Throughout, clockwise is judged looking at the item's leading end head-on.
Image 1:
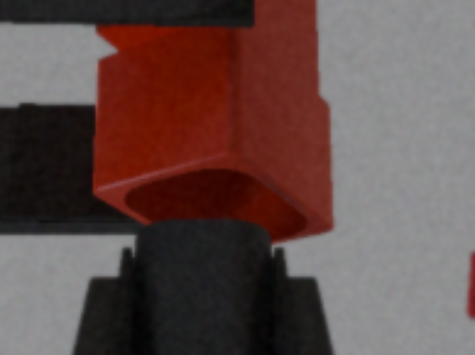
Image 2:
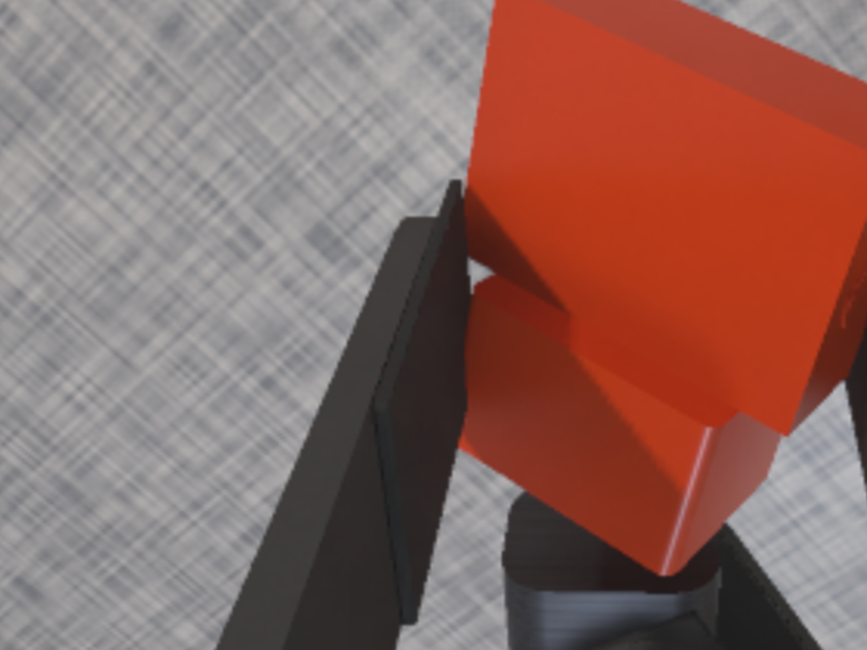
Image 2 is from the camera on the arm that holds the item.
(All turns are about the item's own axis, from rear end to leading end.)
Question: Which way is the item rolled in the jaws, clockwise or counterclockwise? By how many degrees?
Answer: Counterclockwise, 32°

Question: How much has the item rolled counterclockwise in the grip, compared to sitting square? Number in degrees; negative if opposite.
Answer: 32
